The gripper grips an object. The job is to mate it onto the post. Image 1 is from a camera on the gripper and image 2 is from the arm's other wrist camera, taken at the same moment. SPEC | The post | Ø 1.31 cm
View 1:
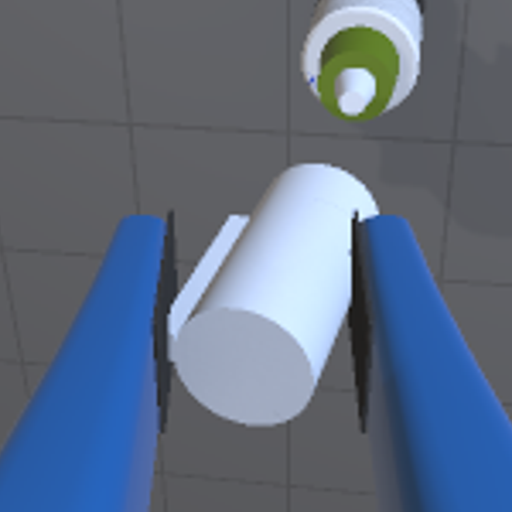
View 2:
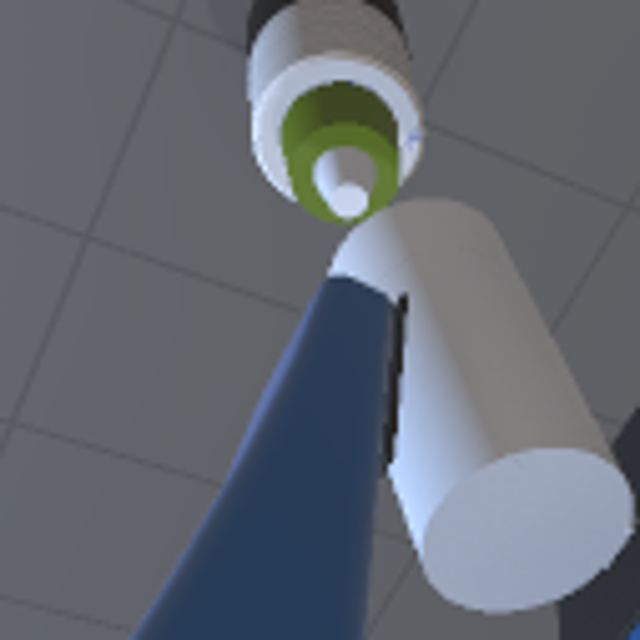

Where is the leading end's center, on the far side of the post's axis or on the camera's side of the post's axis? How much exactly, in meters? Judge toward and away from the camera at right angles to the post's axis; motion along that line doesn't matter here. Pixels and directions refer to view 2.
Camera's side, 0.0041 m

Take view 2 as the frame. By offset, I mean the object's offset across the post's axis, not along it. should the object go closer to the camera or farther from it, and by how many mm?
farther from the camera, 4.1 mm

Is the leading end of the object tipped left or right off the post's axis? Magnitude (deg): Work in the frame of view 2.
Left, 7.4 deg

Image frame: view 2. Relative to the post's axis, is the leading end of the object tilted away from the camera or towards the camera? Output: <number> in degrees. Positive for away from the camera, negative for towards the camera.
-4.5

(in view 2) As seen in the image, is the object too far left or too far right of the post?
Too far right

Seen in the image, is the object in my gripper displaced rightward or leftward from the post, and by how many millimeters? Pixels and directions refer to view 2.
Rightward, 5.3 mm

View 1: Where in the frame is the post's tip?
(352, 103)

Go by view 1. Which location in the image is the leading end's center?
(321, 216)

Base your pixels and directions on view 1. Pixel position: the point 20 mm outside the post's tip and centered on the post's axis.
(339, 164)

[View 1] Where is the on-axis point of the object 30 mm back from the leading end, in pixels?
(254, 345)

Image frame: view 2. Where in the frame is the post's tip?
(348, 201)

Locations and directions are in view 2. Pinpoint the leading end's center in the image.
(417, 275)

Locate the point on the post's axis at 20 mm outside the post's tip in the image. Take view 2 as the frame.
(363, 304)

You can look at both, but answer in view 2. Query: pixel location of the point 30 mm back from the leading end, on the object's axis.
(511, 494)

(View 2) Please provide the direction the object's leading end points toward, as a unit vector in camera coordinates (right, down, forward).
[-0.27, -0.64, 0.72]

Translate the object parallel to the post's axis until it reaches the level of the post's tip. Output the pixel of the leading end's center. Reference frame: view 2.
(393, 157)

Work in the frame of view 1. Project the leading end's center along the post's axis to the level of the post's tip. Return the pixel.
(337, 140)

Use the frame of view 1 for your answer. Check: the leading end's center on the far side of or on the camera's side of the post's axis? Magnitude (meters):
Far side, 0.0066 m

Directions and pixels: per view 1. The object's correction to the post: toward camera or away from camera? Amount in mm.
Toward camera, 6.6 mm.
